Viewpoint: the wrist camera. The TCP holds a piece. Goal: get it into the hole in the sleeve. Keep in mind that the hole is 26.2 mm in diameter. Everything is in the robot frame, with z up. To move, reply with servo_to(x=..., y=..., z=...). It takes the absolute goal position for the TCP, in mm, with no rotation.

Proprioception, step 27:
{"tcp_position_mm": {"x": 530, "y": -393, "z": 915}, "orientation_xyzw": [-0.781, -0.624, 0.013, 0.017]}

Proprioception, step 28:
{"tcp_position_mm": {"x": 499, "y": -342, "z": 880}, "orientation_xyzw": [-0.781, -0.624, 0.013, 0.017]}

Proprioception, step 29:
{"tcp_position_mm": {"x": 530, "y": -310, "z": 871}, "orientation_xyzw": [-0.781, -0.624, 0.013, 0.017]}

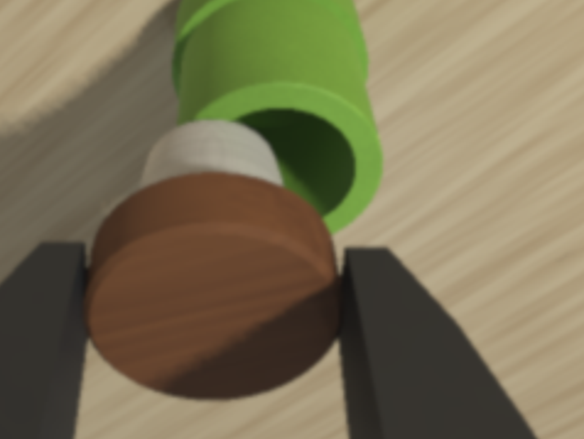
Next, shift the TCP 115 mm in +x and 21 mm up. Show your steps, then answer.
Now at {"x": 530, "y": -310, "z": 871}
Move by {"x": 115, "y": 0, "z": 21}
x: 530 + 115 = 645
y: -310 + 0 = -310
z: 871 + 21 = 892
Answer: servo_to(x=645, y=-310, z=892)
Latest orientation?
[-0.781, -0.624, 0.013, 0.017]
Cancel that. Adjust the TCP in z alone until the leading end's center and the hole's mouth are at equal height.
servo_to(x=530, y=-310, z=870)
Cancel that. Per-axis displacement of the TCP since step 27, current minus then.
{"x": 0, "y": 83, "z": -44}
